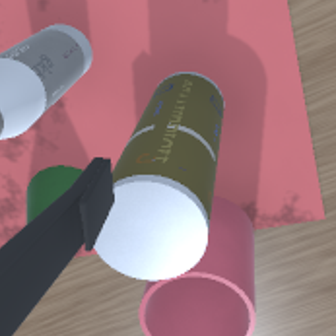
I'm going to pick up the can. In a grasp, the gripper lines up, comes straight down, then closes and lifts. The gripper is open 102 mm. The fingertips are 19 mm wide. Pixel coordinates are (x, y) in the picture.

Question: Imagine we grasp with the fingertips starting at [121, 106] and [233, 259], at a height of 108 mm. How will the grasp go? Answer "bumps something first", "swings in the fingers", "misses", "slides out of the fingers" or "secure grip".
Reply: secure grip
